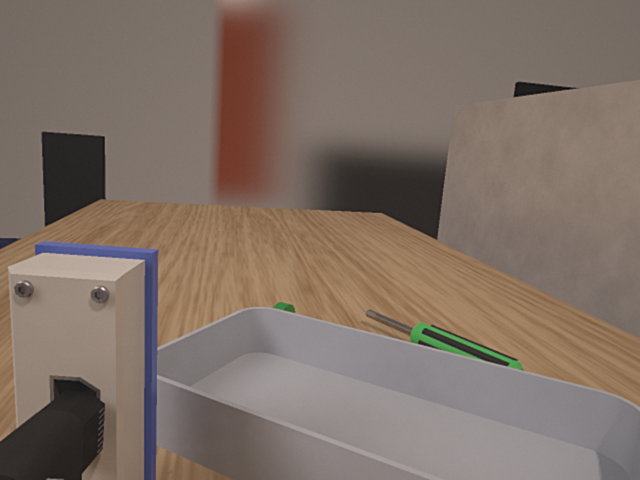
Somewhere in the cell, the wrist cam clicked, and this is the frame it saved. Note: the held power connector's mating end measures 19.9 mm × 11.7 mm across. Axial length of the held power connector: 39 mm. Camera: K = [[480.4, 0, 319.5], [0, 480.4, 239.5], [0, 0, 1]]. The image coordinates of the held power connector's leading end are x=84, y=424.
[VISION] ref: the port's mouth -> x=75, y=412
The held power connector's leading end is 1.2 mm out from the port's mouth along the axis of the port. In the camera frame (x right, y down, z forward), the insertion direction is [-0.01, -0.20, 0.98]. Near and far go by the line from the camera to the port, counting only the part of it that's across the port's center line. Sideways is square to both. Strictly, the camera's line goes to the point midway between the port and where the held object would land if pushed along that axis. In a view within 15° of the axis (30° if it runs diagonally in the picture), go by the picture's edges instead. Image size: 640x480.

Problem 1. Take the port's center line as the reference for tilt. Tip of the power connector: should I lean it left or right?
Left.

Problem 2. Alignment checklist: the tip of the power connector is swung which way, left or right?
right

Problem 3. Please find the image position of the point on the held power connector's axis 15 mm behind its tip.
x=57, y=451

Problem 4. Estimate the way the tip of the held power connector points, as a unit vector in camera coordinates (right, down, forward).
[-0.02, -0.09, 1.00]

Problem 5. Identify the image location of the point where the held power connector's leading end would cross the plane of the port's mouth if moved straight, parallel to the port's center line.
x=86, y=422

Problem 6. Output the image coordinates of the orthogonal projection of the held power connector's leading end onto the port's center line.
x=73, y=414

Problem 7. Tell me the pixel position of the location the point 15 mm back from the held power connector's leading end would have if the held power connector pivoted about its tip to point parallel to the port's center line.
x=57, y=456
